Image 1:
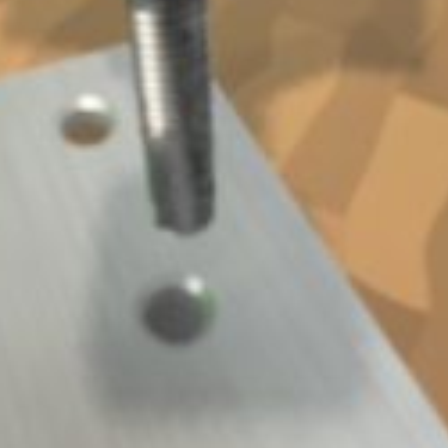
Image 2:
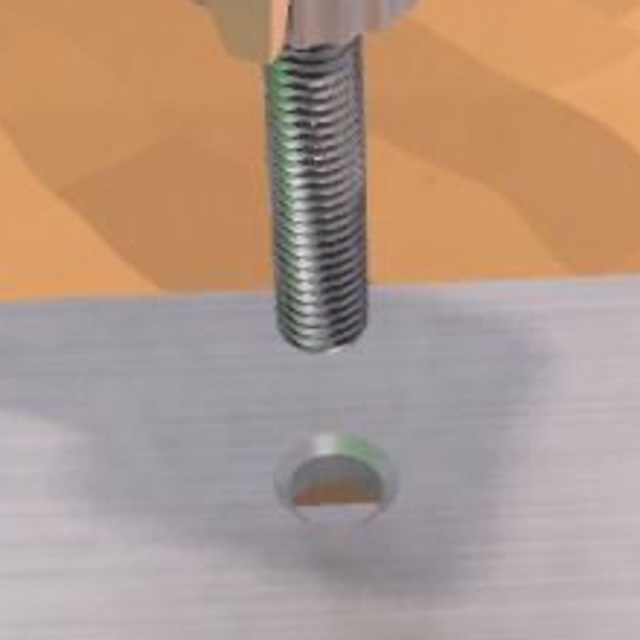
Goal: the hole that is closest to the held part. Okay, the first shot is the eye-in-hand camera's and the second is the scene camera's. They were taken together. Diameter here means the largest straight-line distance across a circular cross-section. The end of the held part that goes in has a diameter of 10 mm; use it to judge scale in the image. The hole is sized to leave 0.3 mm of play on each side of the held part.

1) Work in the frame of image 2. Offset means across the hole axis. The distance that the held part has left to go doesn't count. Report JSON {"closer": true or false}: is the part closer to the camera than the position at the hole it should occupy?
{"closer": false}
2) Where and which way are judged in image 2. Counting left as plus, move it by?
-2.0 mm
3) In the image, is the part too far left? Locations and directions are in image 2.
Yes
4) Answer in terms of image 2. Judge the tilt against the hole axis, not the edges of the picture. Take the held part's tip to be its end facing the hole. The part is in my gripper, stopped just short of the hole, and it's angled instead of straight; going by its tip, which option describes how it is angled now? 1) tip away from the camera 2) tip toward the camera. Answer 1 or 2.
1
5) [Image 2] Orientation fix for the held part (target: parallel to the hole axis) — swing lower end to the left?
Yes
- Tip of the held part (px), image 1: [183, 212]
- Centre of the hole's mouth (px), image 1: [175, 308]
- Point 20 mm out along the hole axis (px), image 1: [181, 238]
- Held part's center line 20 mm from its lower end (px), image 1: [175, 119]
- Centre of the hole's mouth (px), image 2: [336, 479]
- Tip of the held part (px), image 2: [322, 321]
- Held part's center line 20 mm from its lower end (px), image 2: [317, 194]
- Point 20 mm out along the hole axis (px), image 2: [340, 351]
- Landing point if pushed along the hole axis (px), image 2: [318, 474]
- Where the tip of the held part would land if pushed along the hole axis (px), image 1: [175, 297]
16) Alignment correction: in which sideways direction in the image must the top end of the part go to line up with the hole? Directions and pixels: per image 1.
Right
